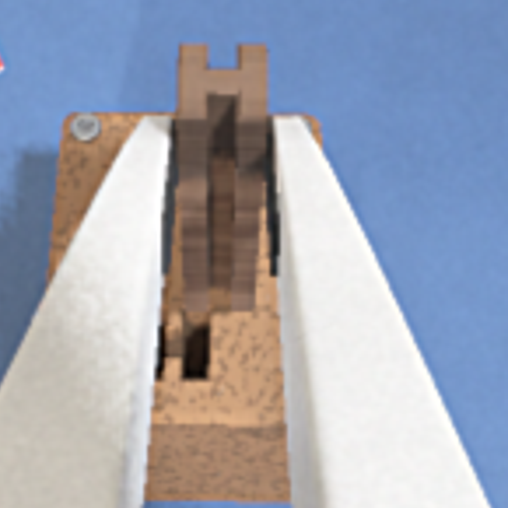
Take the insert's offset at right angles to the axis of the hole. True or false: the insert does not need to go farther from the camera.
True

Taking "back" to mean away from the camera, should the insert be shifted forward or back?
forward

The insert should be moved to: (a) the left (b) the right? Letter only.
a

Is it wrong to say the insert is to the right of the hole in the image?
No
